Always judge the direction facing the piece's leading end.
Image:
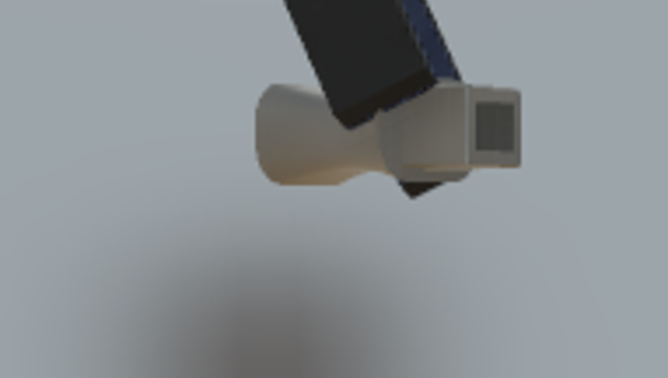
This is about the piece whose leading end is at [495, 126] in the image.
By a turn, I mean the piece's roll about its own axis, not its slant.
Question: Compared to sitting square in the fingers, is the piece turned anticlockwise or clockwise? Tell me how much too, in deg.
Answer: 18.9 deg anticlockwise
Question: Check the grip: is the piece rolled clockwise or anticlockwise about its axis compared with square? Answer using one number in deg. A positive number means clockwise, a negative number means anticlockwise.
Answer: -18.9
